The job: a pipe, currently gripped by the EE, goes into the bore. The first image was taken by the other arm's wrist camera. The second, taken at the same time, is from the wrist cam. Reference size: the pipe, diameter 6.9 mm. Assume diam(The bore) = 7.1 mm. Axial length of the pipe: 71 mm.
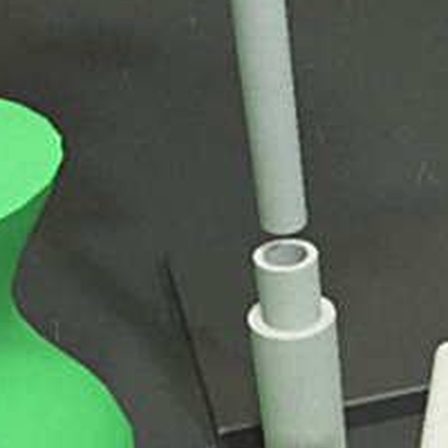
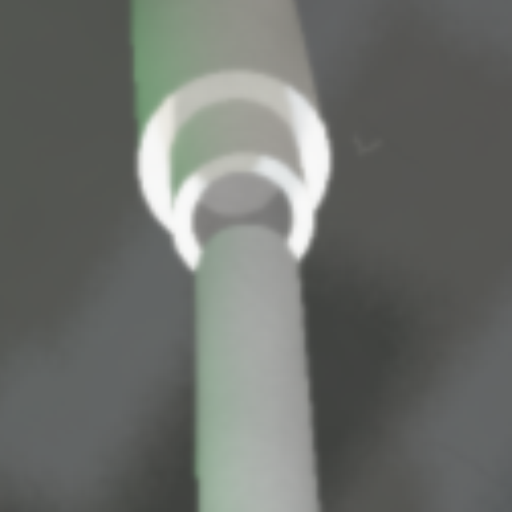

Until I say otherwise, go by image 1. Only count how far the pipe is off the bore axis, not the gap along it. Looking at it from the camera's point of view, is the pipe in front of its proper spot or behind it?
front
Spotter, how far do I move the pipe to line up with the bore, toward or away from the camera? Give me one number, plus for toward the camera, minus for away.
-1 mm
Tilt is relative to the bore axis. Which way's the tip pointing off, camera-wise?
Away from the camera.
